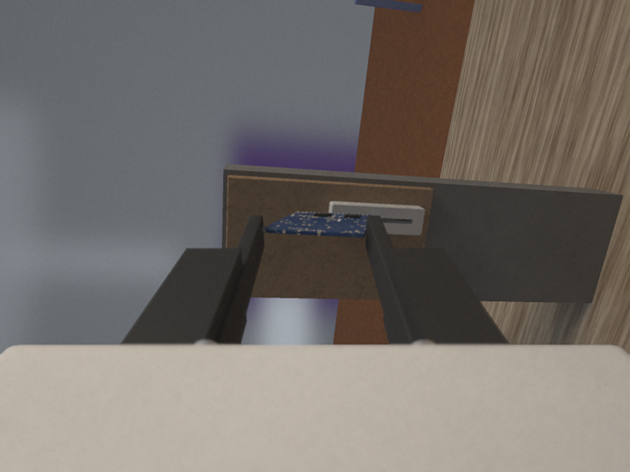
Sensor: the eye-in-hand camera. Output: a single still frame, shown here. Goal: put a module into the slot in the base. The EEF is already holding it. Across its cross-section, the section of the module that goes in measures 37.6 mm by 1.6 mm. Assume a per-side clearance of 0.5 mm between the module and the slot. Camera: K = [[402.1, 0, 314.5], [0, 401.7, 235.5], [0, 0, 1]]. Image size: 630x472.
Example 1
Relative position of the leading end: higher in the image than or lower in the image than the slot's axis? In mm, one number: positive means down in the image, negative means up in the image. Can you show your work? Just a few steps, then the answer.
Leading end at (333, 214), slot at (377, 220)
Gap along the axis ≈ 7.7 mm
Pushed straight in, it lands at (330, 211)
Its miss has a component of 10.6 px up in the image
Scale that way ≈ 1.85 px/mm
Offset = 10.6 / 1.85 = 5.7 mm
Answer: -5.7
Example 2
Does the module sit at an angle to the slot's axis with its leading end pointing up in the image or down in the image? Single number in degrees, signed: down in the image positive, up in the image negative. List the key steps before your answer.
Leading end at (333, 214)
50 mm back along its center line: (315, 229)
If it were straight, that would be at (356, 244)
The difference has a component of 14.0 px up in the image
At about 2.51 px/mm, that's 14.0 / 2.51 = 5.6 mm
Its back end leans asin(5.6 / 50) = 6° that way, so its leading end points down in the image
Answer: 6
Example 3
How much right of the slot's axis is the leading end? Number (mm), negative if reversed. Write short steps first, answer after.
Leading end at (333, 214), slot at (377, 220)
Gap along the axis ≈ 7.7 mm
Pushed straight in, it lands at (330, 211)
Its miss has a component of 47.4 px left
Scale that way ≈ 1.86 px/mm
Offset = 47.4 / 1.86 = 25.5 mm
Answer: -25.5
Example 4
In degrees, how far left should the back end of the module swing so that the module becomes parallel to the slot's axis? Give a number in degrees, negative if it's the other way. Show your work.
Leading end at (333, 214)
50 mm back along its center line: (315, 229)
If it were straight, that would be at (356, 244)
The difference has a component of 39.8 px left
At about 2.58 px/mm, that's 39.8 / 2.58 = 15.4 mm
Its back end leans asin(15.4 / 50) = 18° that way, so its leading end points right
Answer: -18
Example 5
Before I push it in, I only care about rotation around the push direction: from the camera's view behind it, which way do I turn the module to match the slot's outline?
Clockwise
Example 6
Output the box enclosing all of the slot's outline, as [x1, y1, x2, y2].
[342, 215, 412, 224]
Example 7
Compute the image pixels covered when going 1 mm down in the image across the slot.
1.8
